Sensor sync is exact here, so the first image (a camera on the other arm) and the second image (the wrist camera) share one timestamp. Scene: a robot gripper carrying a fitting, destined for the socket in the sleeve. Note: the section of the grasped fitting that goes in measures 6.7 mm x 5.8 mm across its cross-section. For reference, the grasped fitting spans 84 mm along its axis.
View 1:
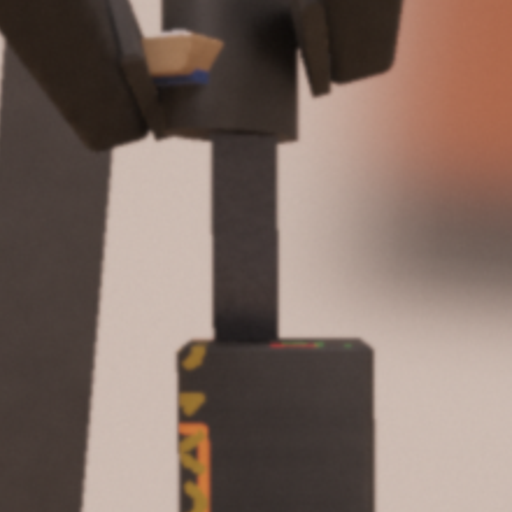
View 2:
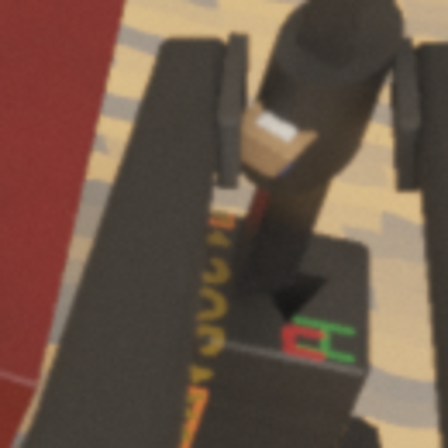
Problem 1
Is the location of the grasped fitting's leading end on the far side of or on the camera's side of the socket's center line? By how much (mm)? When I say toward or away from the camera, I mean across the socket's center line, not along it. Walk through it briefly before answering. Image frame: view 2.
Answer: View 2: tip at (252, 279), socket at (288, 287)
View 1: tip at (235, 340), socket at (275, 341)
Let g be the gap along the axis, d the offset away from view 2's camera, and s the offset to the right in view 2
s ≈ -3.4 mm
In view 2 it looks -0.5 mm out along the axis: 0.74 g + 0.68 d + 0.01 s = -0.5
In view 1 it looks 0.1 mm out along the axis: 1.0 g + 0.04 d - 0.01 s = 0.1
Solving: g = 0.1 mm, d = -0.8 mm
Final answer: 0.8 mm to the camera's side
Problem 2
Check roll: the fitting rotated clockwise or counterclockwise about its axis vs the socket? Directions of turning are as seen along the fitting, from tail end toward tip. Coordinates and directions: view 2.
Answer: Clockwise
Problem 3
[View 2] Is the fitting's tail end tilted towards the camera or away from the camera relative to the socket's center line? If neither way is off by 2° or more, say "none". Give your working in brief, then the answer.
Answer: If it were straight, the fitting would be seen about 47° from end-on
It's seen about 47° from end-on
Its tail end leans 47 - 47 = 0°
Final answer: none
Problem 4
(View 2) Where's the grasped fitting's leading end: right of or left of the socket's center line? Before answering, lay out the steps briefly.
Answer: Tip at (252, 279), socket at (288, 287)
Gap along the axis ≈ 0.2 mm
Pushed straight in, it lands at (252, 280)
Its miss has a component of 36.4 px left
Scale that way ≈ 10.79 px/mm
Offset = 36.4 / 10.79 = 3.4 mm
Final answer: Left
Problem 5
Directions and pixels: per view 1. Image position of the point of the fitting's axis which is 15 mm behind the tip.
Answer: (233, 165)
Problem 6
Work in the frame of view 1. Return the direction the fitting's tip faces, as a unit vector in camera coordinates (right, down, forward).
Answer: [0.01, 1.00, 0.07]
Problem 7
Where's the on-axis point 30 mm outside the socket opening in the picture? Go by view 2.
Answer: (381, 40)
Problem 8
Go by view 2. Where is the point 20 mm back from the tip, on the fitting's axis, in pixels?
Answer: (310, 118)
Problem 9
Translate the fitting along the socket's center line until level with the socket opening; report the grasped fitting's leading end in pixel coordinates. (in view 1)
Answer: (235, 342)
